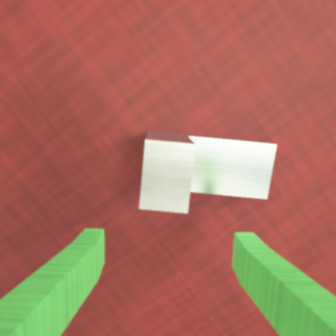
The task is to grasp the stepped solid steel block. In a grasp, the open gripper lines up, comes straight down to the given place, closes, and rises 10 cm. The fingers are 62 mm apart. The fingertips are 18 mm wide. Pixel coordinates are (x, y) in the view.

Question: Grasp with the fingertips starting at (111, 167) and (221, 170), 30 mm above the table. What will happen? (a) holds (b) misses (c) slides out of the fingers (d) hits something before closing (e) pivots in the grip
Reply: a
